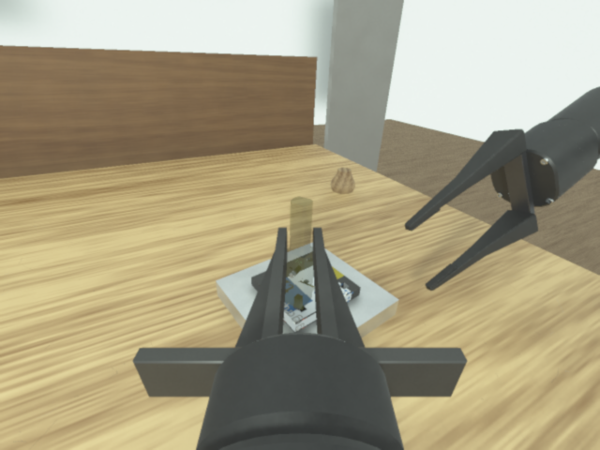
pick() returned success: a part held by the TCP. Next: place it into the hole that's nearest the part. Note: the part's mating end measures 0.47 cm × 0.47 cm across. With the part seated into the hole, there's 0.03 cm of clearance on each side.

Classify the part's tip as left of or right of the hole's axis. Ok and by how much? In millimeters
2.9 mm left
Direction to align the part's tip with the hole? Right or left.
right
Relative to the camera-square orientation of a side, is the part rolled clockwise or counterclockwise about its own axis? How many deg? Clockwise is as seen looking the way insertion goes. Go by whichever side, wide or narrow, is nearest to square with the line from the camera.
Unclear from this view: probably between 46° clockwise and 2° counterclockwise. A closer look or another angle would help.
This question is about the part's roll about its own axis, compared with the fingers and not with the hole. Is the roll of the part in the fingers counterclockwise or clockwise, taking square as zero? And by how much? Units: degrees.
Unclear from this view: probably between 72° clockwise and 24° clockwise. A closer look or another angle would help.
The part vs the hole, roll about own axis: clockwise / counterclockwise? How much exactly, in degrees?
Hard to tell from this view: probably between 9° clockwise and 39° counterclockwise. I'd look again from closer, or from another side.
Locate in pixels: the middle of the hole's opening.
(302, 308)
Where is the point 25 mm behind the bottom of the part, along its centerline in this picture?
(299, 279)
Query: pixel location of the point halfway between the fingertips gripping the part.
(300, 237)
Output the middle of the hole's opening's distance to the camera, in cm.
21.7 cm
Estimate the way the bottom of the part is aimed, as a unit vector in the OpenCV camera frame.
[-0.03, 0.87, 0.49]
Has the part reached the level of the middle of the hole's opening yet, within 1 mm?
yes
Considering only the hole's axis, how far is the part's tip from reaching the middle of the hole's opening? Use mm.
0.2 mm
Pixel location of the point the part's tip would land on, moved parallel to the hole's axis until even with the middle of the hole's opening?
(298, 307)
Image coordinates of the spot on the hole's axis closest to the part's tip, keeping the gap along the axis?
(302, 308)
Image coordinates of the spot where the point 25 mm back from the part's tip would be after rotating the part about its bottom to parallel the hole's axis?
(299, 279)
